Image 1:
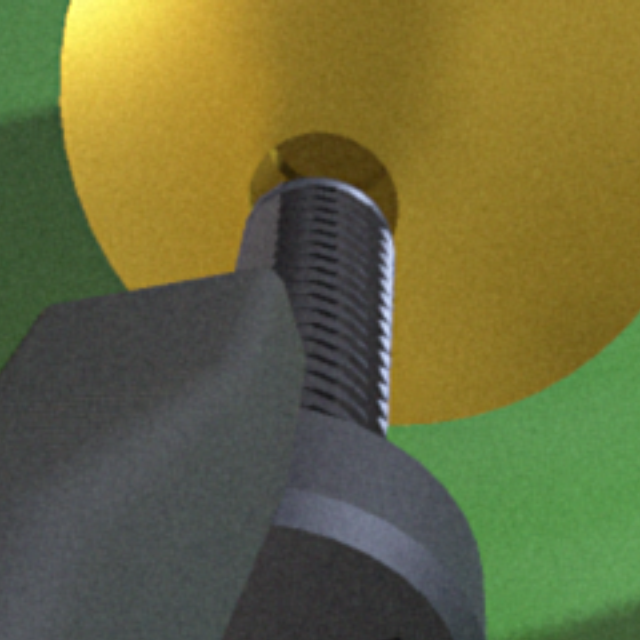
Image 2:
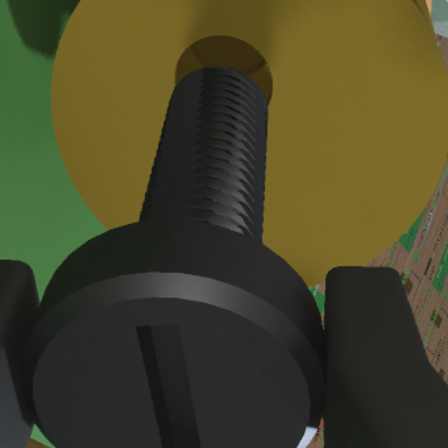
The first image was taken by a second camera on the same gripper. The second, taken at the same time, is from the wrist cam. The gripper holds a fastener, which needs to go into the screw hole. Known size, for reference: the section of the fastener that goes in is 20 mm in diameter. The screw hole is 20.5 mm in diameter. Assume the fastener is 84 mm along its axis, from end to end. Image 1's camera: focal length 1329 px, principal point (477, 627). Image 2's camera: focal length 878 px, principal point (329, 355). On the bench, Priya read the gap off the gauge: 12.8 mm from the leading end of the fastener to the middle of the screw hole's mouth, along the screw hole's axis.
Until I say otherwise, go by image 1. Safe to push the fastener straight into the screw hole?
Yes. It's lined up and straight, so push it straight in.
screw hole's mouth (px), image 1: (323, 207)
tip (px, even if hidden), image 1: (319, 247)
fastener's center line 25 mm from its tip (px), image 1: (306, 341)
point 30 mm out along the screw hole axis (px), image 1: (311, 310)
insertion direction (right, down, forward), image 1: [-0.04, -0.65, 0.76]
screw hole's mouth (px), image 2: (223, 84)
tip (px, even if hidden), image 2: (219, 112)
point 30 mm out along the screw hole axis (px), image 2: (212, 153)
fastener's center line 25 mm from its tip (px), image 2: (209, 174)
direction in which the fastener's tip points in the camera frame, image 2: [-0.03, -0.65, 0.76]
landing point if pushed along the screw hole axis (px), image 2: (223, 85)
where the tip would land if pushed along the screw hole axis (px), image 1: (324, 207)
